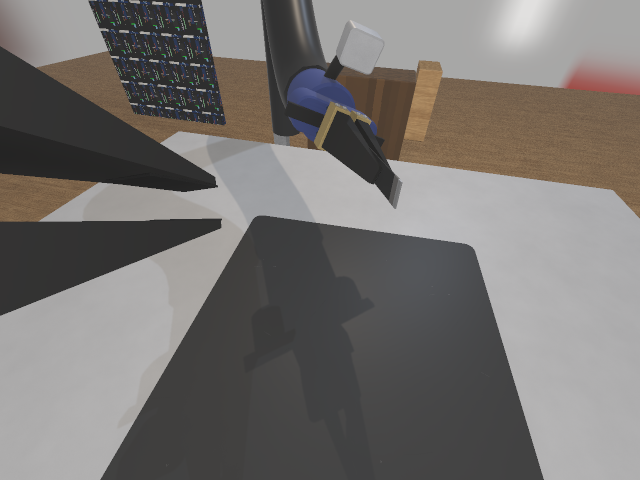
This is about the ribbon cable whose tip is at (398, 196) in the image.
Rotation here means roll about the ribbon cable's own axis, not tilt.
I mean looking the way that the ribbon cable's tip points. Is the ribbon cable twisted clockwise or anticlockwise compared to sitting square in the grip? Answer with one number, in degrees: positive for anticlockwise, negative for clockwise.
-23
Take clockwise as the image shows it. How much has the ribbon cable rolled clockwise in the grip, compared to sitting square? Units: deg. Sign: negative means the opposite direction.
-23
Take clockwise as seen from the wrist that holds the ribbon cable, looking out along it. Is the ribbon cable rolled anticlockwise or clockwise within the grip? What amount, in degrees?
Clockwise, 23°
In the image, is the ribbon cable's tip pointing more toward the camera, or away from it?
Toward
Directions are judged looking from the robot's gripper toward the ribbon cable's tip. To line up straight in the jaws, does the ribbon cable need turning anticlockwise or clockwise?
Anticlockwise
